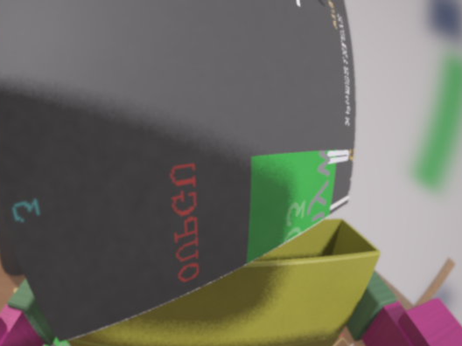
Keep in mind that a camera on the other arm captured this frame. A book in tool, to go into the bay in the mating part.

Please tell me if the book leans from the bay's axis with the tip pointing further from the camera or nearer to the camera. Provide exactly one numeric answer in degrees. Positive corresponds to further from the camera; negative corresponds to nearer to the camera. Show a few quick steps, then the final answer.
Tip at (255, 238)
30 mm back along its center line: (258, 88)
If it were straight, that would be at (265, 88)
The difference has a component of 1.1 px further from the camera
At about 0.92 px/mm, that's 1.1 / 0.92 = 1.2 mm
Its back end leans asin(1.2 / 30) = 2° that way, so its tip points nearer to the camera
=> -2
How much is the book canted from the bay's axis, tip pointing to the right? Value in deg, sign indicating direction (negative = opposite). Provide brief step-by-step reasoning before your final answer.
Tip at (255, 238)
30 mm back along its center line: (258, 88)
If it were straight, that would be at (265, 88)
The difference has a component of 6.4 px to the left
At about 5.47 px/mm, that's 6.4 / 5.47 = 1.2 mm
Its back end leans asin(1.2 / 30) = 2° that way, so its tip points to the right
=> 2
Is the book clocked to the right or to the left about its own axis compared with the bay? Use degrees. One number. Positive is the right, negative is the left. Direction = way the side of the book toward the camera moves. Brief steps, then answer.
Across its tip, its midline runs from (236, 229) to (276, 248)
Matched to the bay, that would run from (249, 227) to (261, 251)
So it's rolled about 35° to the right
=> 35
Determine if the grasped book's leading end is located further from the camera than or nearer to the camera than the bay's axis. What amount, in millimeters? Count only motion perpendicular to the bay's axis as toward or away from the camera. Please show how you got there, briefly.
Tip at (255, 238), bay at (206, 239)
Gap along the axis ≈ 2.4 mm
Pushed straight in, it lands at (253, 248)
Its miss has a component of 5.8 px nearer to the camera
Scale that way ≈ 2.32 px/mm
Offset = 5.8 / 2.32 = 2.5 mm
=> Nearer, 2.5 mm
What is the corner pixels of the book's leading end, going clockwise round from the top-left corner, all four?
(55, 292), (315, 197), (344, 205), (64, 341)
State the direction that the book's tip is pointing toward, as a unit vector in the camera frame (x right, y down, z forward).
[0.03, 0.94, 0.34]
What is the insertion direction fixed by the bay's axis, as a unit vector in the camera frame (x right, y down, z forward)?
[0.00, 0.92, 0.39]
